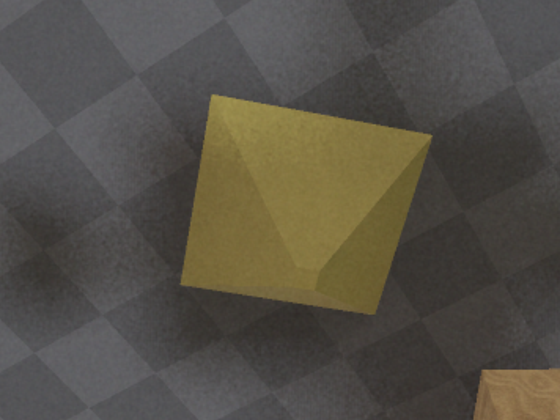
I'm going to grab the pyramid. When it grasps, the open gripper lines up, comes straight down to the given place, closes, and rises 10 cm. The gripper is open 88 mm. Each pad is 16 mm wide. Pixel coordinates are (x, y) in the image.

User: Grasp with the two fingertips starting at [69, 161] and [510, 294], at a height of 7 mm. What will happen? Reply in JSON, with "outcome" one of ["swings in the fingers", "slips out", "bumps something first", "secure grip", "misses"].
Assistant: {"outcome": "slips out"}
